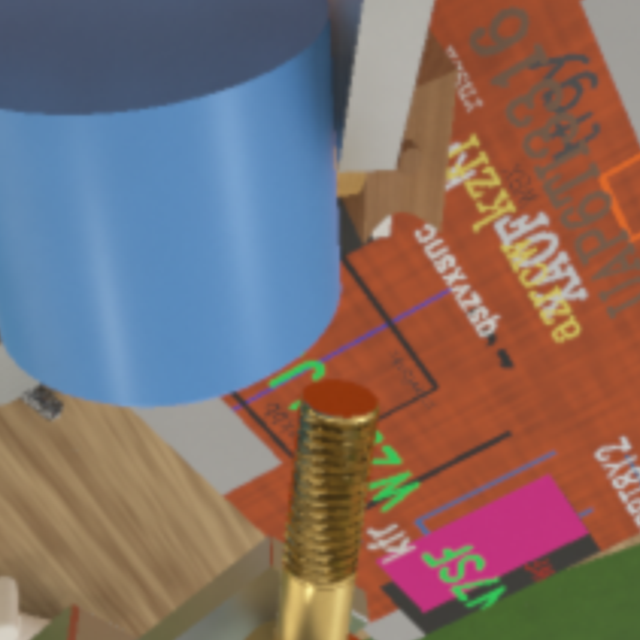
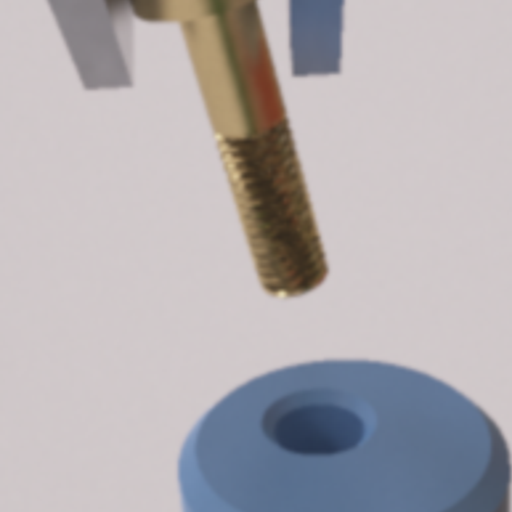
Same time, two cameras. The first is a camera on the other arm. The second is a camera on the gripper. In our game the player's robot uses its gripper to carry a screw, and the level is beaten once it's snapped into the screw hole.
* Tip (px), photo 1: (340, 398)
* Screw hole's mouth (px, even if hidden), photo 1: (197, 317)
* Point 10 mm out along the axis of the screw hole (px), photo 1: (206, 383)
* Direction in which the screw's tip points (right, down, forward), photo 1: [0.05, -0.91, -0.41]
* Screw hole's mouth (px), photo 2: (318, 420)
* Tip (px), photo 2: (294, 277)
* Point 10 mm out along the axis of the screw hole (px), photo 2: (315, 350)
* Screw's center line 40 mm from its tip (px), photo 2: (216, 5)
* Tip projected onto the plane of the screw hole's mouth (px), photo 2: (299, 355)
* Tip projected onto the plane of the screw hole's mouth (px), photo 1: (336, 317)

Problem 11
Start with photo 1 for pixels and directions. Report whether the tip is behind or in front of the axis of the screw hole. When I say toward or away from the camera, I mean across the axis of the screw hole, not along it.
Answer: In front

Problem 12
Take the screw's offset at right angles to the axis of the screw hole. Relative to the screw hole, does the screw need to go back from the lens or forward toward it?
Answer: Back from the lens, 2.2 mm.

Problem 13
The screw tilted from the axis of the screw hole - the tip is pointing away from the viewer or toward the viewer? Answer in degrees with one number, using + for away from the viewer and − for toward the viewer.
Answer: 10

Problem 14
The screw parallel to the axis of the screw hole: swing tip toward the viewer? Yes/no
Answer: Yes

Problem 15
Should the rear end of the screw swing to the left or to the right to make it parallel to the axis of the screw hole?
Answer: Right

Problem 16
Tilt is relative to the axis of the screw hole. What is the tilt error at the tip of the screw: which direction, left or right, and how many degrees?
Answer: Right, 9°

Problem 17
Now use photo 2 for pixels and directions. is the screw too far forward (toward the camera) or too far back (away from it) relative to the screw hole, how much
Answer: too far back, 16.0 mm

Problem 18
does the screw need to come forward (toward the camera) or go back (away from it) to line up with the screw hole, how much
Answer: forward, 16.0 mm
